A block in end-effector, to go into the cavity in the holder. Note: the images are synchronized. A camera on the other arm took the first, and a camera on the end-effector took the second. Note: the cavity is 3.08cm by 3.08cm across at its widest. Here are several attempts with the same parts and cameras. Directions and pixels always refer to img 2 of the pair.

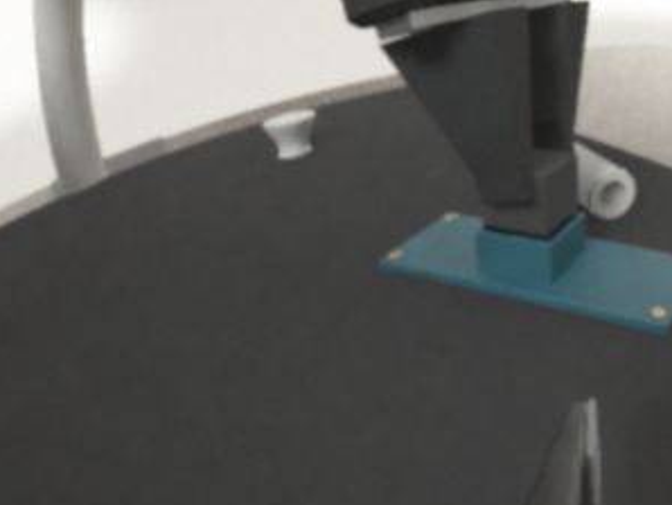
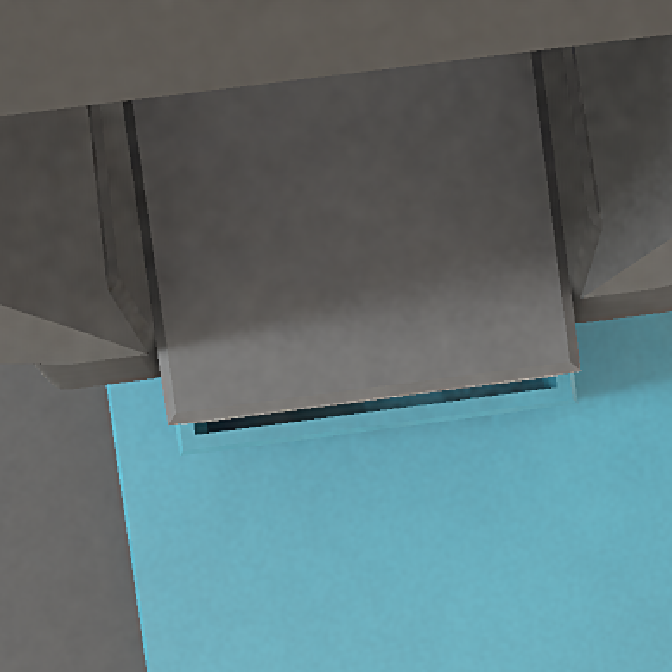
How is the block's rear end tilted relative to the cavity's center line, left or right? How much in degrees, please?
0°

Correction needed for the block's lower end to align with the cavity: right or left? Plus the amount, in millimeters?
0 mm

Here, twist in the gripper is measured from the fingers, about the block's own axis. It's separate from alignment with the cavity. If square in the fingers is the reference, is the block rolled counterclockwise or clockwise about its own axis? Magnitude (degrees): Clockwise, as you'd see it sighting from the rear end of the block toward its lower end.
0°

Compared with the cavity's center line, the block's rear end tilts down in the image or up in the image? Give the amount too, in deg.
0°
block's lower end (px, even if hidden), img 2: (352, 226)

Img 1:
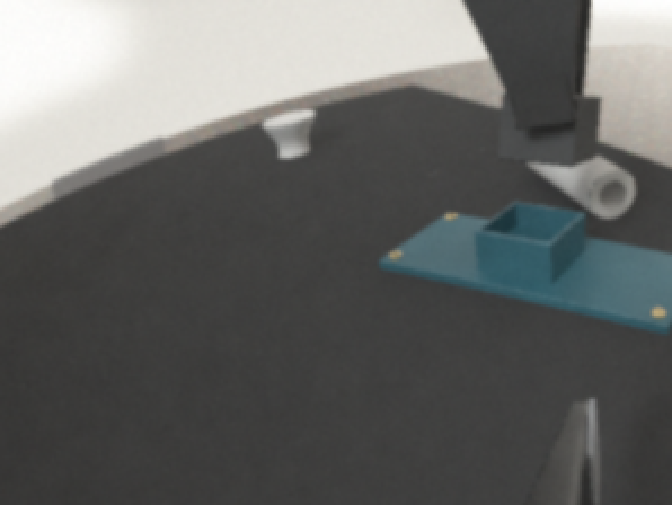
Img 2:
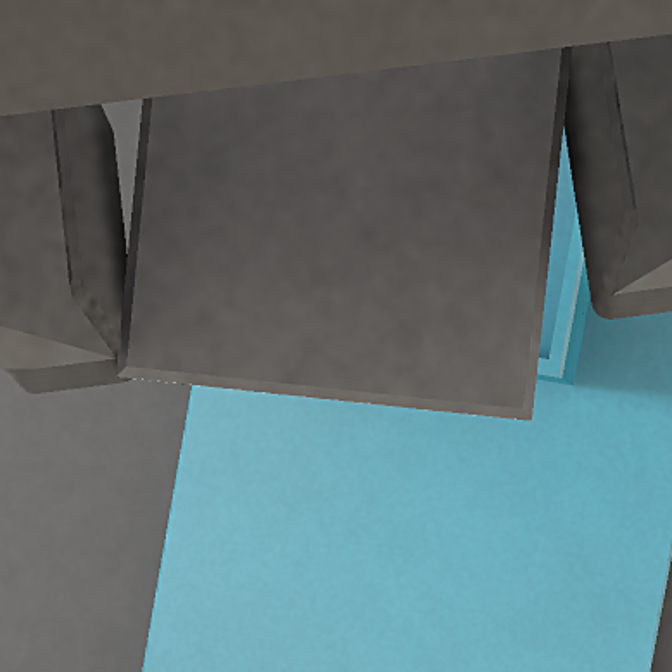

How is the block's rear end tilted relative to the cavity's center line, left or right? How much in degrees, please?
right, 10°

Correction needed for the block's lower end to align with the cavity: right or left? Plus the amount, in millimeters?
right, 2 mm

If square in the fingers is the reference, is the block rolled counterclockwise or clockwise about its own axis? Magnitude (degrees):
clockwise, 14°

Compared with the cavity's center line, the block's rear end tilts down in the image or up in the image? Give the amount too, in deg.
down, 2°
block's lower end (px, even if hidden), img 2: (351, 226)
